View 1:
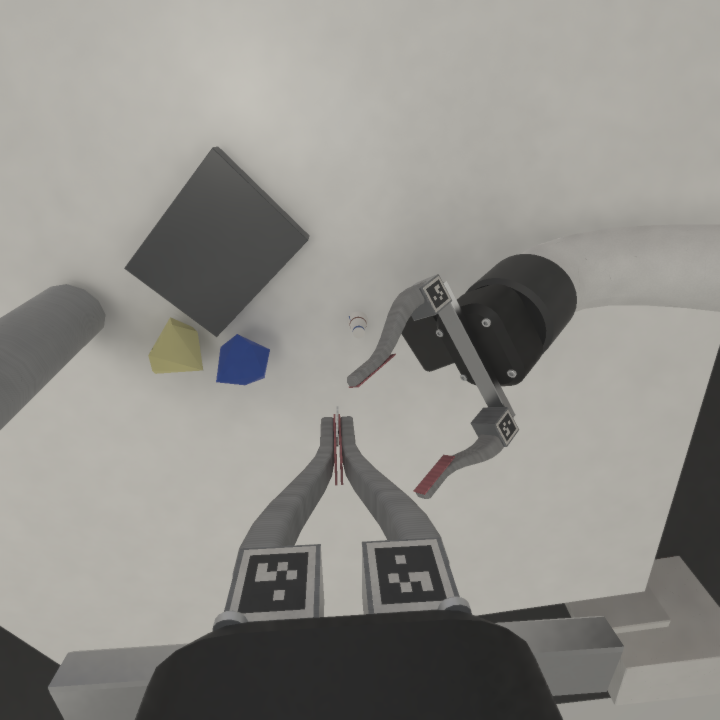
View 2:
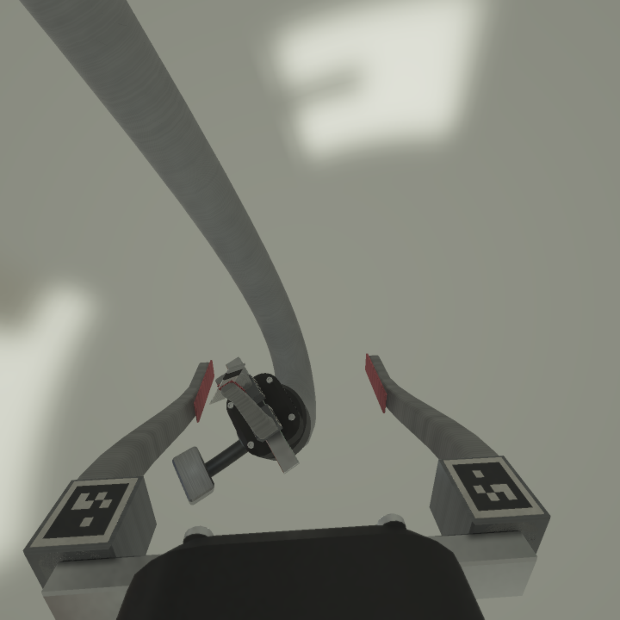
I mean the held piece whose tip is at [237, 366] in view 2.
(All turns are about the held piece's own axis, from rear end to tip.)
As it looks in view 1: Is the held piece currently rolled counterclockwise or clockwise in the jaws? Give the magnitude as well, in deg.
3° clockwise

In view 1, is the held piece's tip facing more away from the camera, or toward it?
Away

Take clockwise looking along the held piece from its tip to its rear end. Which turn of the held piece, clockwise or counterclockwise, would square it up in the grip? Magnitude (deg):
3° clockwise
